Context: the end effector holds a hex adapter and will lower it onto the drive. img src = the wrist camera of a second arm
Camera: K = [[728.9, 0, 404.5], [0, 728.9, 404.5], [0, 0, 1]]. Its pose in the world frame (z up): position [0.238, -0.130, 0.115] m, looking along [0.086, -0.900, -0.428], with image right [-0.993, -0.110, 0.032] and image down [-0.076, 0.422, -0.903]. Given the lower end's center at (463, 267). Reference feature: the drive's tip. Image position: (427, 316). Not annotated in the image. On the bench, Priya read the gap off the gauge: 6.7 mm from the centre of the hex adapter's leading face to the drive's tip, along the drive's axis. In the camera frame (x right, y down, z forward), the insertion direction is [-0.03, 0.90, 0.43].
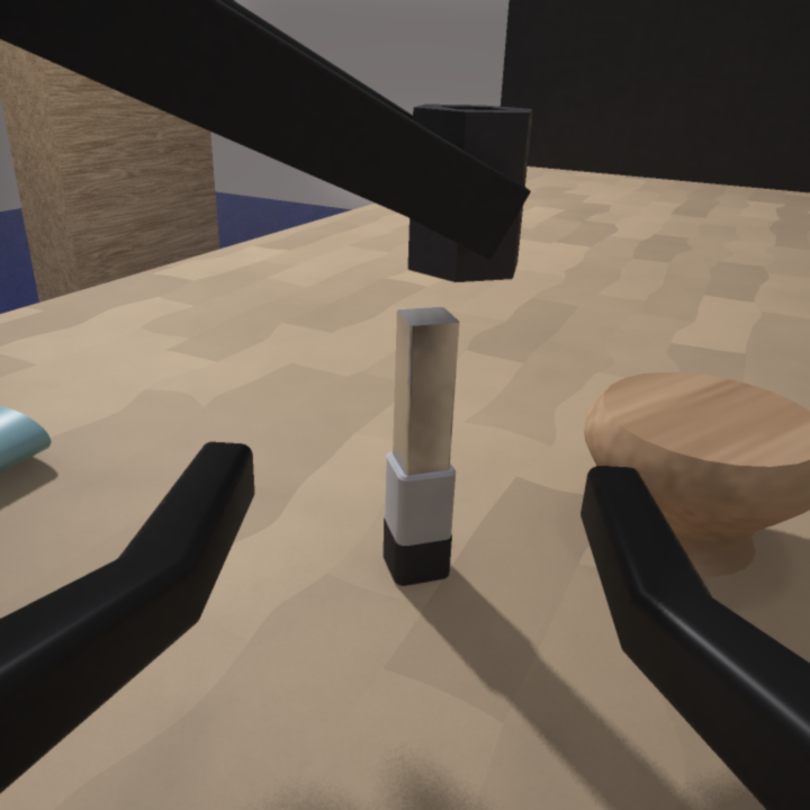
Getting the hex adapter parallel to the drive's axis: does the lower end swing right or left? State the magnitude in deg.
0°
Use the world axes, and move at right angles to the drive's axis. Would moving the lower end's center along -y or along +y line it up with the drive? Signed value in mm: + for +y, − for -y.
10.8
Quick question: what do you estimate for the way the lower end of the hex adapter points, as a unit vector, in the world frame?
[0.00, 0.00, -1.00]
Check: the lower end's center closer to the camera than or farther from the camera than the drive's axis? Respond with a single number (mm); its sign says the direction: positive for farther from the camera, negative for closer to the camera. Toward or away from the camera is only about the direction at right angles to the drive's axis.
10.5
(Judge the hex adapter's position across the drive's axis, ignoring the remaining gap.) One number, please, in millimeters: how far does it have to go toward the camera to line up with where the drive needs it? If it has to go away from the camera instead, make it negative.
+10.5 mm
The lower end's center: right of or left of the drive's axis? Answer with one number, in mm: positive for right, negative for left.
6.3
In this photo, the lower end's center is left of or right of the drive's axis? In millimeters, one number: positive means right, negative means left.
6.3
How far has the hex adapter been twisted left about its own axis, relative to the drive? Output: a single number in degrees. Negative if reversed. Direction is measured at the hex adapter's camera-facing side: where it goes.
-1
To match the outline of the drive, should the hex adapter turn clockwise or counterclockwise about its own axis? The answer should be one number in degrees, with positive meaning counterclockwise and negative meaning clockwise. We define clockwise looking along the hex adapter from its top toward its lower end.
-1
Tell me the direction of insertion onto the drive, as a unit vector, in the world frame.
[0.00, 0.00, -1.00]
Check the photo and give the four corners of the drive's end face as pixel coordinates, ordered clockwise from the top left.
(395, 309), (443, 306), (460, 322), (411, 326)
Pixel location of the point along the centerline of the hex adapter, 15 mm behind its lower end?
(469, 187)
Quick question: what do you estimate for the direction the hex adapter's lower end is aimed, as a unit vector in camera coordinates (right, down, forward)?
[-0.03, 0.90, 0.43]
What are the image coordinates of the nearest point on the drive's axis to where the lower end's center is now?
(429, 280)
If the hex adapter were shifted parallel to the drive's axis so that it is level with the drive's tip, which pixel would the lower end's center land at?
(461, 300)
